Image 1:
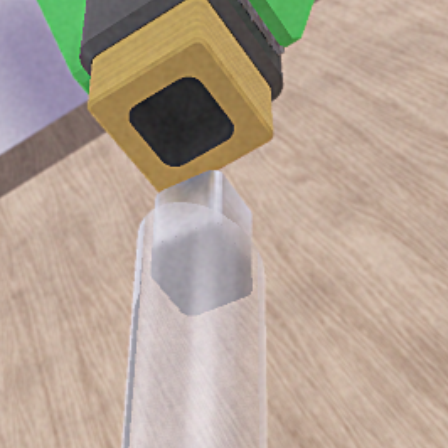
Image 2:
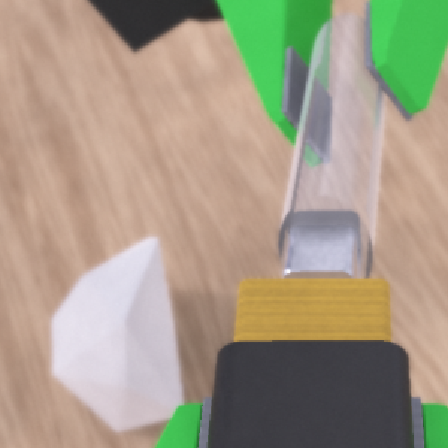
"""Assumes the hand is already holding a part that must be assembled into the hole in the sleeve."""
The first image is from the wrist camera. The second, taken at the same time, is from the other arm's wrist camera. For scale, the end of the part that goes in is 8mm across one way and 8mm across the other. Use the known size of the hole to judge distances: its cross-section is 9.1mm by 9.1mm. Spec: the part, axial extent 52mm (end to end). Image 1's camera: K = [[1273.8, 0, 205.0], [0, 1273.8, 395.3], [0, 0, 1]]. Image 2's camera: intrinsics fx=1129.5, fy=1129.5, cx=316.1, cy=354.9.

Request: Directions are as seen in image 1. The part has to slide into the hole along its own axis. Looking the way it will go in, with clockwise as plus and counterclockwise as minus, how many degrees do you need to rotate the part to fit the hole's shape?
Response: -4°
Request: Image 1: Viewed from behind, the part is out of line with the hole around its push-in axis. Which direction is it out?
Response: Clockwise
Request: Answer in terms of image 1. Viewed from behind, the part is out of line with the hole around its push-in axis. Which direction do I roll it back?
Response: Counterclockwise
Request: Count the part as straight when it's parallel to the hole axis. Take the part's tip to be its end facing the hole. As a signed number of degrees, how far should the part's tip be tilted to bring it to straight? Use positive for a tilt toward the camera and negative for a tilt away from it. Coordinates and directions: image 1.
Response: -5°
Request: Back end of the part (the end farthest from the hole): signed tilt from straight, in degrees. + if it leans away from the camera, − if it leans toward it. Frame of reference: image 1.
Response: 5°
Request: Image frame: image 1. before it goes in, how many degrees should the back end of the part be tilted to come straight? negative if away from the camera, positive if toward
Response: +5°
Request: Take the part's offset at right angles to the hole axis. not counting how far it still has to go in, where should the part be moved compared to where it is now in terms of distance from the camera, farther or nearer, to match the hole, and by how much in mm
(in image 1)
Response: nearer, 4 mm
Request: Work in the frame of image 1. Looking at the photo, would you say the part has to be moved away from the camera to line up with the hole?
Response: No
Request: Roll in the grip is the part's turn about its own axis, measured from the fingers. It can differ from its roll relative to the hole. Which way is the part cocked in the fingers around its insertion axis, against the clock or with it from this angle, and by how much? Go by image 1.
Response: Against the clock, 29°
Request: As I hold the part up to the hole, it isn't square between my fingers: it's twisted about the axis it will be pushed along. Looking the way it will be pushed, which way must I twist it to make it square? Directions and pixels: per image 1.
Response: Clockwise
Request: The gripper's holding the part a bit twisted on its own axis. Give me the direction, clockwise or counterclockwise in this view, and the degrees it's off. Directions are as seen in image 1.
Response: Counterclockwise, 29°
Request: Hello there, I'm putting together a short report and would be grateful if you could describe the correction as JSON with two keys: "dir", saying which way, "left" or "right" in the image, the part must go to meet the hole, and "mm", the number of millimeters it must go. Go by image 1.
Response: {"dir": "left", "mm": 2}
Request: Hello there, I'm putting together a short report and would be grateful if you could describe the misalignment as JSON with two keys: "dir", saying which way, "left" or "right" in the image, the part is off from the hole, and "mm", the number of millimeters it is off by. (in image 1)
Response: {"dir": "right", "mm": 2}
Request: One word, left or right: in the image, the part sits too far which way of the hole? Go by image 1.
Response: right
